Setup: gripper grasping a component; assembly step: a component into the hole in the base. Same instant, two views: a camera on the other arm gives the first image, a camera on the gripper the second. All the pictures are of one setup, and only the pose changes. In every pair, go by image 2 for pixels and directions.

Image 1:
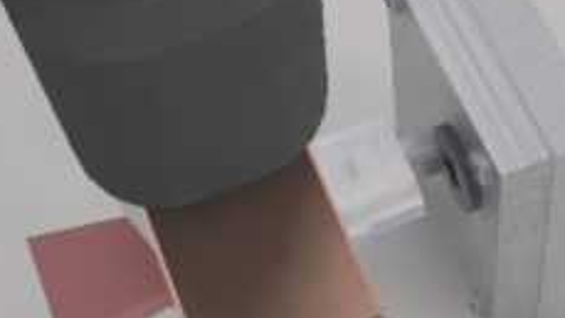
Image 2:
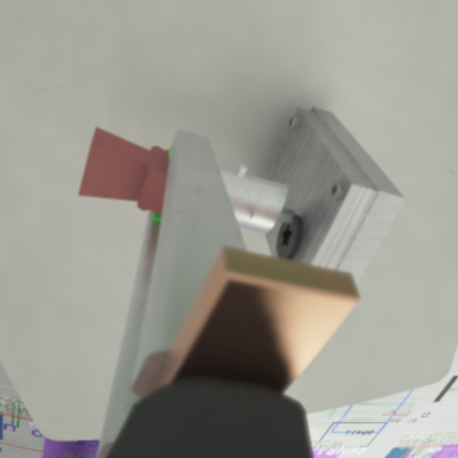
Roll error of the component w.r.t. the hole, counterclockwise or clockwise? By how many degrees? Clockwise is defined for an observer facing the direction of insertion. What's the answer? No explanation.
7 deg clockwise

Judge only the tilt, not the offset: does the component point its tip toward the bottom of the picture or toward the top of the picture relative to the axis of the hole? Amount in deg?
0 deg

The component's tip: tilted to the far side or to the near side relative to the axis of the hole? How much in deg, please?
0 deg
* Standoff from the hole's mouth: 0 mm

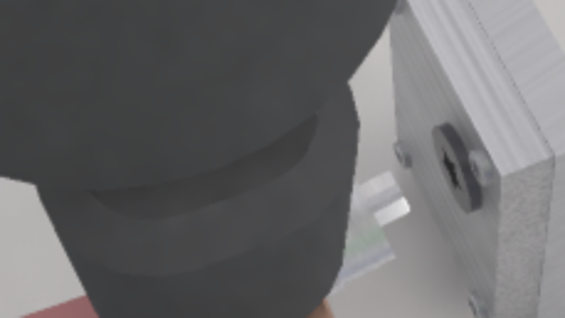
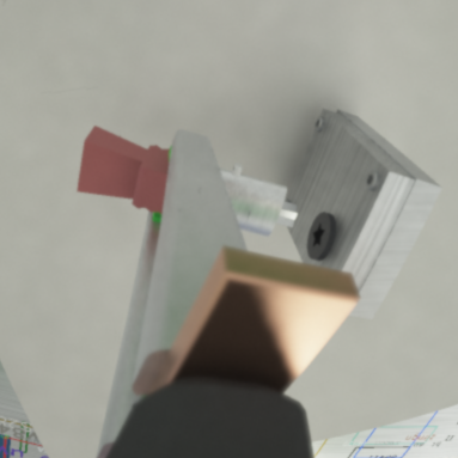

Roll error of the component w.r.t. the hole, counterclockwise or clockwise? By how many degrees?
11 deg clockwise

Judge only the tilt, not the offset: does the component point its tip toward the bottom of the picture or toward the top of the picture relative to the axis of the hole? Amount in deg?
1 deg down

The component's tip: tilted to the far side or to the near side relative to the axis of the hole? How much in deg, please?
8 deg to the near side
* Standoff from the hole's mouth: 9 mm

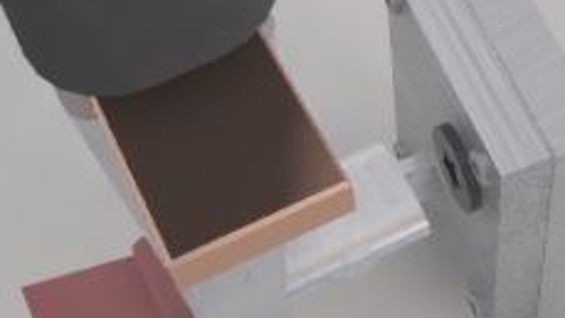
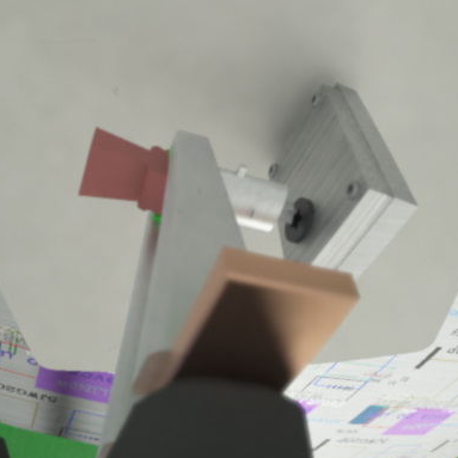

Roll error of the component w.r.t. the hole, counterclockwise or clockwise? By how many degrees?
4 deg counterclockwise

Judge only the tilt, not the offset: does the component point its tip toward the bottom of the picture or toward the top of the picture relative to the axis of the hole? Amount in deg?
3 deg up

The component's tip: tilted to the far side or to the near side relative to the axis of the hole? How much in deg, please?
2 deg to the near side
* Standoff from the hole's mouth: 3 mm

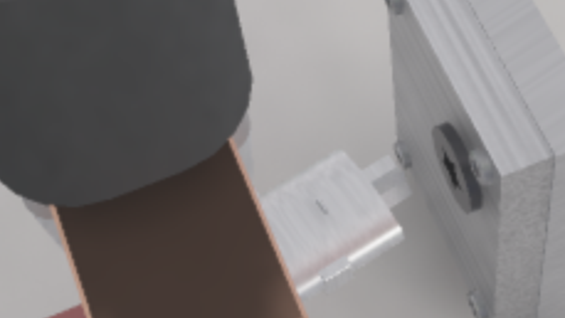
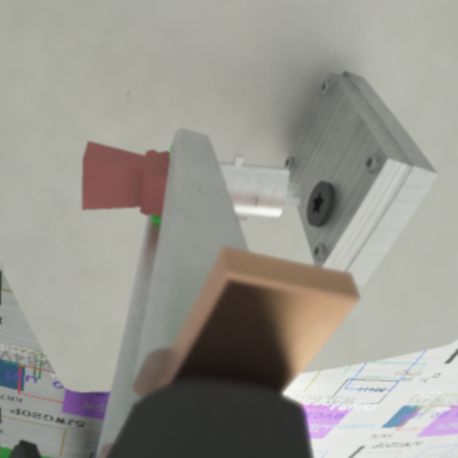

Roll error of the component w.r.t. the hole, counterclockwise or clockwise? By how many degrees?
0 deg

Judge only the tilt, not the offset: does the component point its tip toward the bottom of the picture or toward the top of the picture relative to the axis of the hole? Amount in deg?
9 deg up

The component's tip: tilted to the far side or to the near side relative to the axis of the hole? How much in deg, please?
6 deg to the near side
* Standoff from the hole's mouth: 9 mm

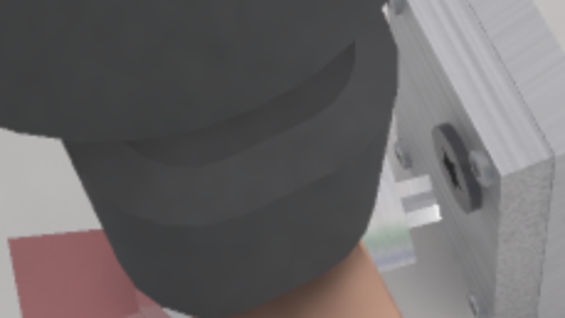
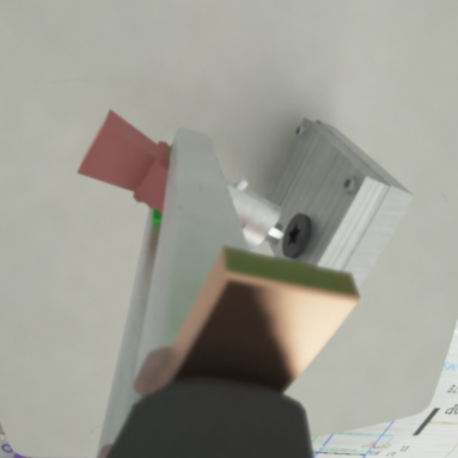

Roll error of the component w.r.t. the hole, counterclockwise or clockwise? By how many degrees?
12 deg clockwise

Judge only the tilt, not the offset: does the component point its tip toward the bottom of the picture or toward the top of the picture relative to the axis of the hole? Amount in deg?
7 deg down

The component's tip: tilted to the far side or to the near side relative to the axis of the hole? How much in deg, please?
3 deg to the far side
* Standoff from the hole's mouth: 5 mm
